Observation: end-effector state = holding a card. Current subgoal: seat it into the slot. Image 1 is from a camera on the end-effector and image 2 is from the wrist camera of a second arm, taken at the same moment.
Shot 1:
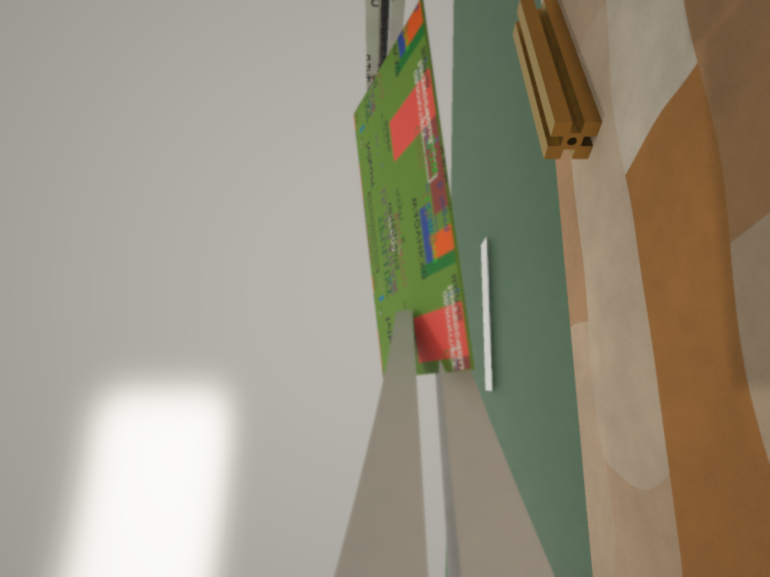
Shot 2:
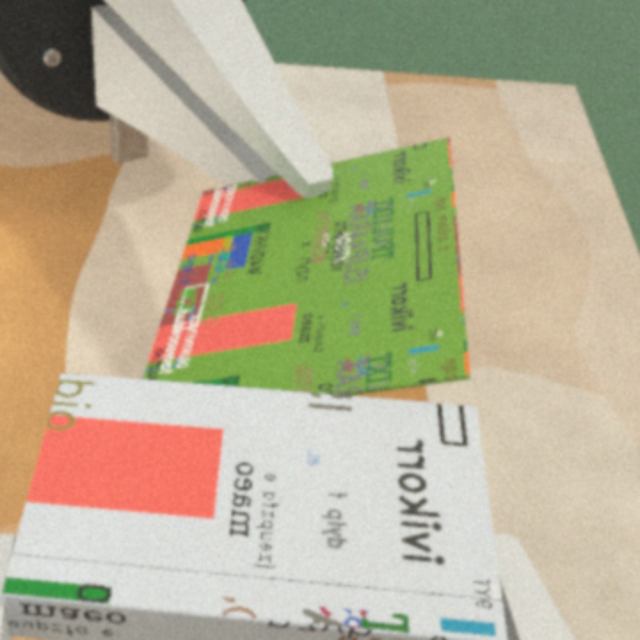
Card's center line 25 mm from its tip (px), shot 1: (392, 149)
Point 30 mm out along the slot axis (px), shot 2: (271, 293)
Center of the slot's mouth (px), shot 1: (383, 49)
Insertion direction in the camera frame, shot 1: [-0.01, -0.98, 0.22]
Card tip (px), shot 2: (289, 402)
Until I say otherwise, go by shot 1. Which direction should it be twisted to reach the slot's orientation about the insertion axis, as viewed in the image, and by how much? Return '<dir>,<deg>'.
counterclockwise,18
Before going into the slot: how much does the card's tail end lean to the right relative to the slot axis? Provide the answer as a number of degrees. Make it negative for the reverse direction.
6
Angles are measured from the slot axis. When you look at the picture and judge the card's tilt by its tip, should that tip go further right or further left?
The tip should go further right.
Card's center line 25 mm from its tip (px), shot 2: (301, 316)
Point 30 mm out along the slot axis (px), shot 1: (385, 149)
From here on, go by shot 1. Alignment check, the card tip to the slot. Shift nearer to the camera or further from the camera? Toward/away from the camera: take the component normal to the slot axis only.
Nearer
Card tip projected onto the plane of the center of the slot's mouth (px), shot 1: (382, 58)
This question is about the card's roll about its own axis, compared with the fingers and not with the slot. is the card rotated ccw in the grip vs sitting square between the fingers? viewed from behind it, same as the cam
no
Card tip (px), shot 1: (382, 66)
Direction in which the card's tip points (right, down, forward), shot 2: [-0.18, 0.69, -0.71]
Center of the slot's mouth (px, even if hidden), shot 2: (263, 412)
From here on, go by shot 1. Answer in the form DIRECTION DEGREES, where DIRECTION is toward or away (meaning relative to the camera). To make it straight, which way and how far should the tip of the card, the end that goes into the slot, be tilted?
away 4
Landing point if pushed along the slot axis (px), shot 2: (289, 413)
